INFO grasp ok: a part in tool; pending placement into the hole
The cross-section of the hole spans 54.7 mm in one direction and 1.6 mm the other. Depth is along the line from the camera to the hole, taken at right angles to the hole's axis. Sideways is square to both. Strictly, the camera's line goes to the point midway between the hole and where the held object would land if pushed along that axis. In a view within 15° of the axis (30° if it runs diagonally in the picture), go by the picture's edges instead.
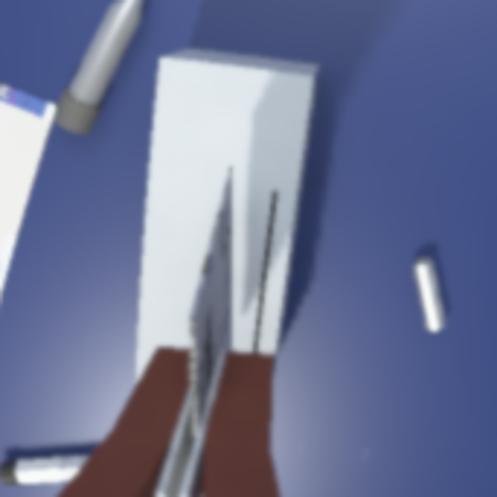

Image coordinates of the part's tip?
[230, 261]
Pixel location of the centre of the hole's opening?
[263, 282]
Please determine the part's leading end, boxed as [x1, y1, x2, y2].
[229, 170, 233, 344]
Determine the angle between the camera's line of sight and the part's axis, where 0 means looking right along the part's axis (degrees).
24°
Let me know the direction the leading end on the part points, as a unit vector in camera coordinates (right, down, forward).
[-0.03, -0.43, 0.90]
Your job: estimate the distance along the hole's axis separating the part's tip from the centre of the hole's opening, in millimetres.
10.8 mm
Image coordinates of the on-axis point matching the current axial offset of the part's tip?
[259, 295]
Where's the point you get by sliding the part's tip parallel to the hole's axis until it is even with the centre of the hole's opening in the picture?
[236, 249]
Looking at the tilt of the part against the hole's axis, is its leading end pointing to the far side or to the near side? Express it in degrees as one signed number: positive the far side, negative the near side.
-3
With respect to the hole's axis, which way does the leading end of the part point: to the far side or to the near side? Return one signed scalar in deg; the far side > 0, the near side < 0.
-3
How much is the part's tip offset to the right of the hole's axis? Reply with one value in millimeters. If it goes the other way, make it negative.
-10.6
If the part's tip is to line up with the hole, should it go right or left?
Right
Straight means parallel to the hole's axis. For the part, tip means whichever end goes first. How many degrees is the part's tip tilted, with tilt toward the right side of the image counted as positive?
-5°
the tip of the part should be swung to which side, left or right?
right
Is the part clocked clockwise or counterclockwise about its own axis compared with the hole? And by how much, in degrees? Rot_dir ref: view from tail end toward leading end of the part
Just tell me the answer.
Counterclockwise, 5°
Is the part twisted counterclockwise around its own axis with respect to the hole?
Yes
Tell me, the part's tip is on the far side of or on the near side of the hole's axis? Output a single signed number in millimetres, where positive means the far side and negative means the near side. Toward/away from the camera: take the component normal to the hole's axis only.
-6.4
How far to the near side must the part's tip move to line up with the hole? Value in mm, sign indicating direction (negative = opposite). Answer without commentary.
-6.4
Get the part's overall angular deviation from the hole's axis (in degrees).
6°
